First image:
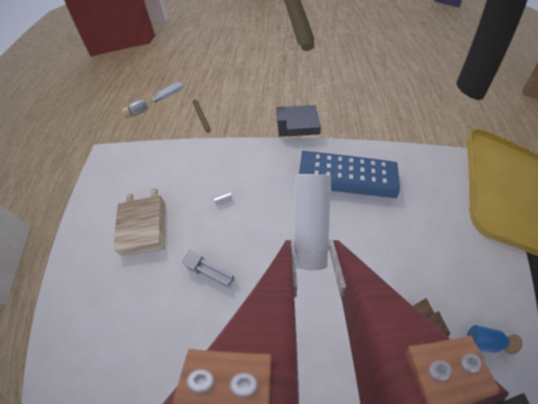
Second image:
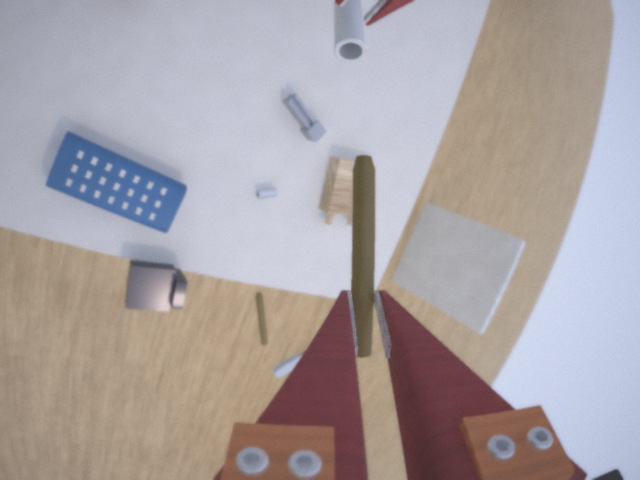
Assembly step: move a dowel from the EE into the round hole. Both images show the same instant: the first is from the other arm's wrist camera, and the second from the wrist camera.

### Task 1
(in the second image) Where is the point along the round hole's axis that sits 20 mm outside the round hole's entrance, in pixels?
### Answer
(352, 82)
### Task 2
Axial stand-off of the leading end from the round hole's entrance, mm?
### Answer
56.4 mm
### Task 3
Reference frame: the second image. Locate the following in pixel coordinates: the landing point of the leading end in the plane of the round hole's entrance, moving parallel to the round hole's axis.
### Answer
(357, 51)
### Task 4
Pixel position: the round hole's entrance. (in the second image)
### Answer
(350, 51)
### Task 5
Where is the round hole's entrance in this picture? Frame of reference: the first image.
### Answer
(312, 175)
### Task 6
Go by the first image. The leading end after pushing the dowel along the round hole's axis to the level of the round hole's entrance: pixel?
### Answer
(308, 174)
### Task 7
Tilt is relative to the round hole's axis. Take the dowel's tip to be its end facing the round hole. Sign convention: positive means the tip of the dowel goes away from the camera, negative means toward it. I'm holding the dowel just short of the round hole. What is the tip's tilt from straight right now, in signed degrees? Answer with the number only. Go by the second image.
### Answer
-17
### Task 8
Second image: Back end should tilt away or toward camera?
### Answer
toward
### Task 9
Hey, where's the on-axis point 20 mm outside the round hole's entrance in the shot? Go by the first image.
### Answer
(313, 127)
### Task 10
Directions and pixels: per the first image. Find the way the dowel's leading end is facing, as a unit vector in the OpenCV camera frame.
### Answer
[0.17, 0.97, -0.19]
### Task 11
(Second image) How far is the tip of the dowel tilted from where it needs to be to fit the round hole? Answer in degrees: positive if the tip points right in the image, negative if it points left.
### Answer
+2°
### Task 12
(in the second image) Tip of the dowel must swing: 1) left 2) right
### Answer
1
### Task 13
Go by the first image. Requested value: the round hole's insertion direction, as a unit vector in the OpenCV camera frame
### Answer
[-0.02, 1.00, 0.05]
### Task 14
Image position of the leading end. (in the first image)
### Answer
(308, 47)
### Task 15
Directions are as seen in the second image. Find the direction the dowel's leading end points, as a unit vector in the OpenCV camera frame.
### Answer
[0.02, -1.00, 0.01]
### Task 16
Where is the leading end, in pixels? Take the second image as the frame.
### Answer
(363, 157)
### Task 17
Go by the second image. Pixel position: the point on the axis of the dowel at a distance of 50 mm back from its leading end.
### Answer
(362, 300)
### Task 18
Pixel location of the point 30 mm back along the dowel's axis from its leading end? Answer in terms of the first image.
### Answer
(293, 4)
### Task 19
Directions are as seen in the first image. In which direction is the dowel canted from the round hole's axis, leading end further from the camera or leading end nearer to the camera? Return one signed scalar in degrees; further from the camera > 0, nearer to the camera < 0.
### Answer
-12
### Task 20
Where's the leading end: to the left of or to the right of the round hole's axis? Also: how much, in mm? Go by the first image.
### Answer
Left, 1.7 mm
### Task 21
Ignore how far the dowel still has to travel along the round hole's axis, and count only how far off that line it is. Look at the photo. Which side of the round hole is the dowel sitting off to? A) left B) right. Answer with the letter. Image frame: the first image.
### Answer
A
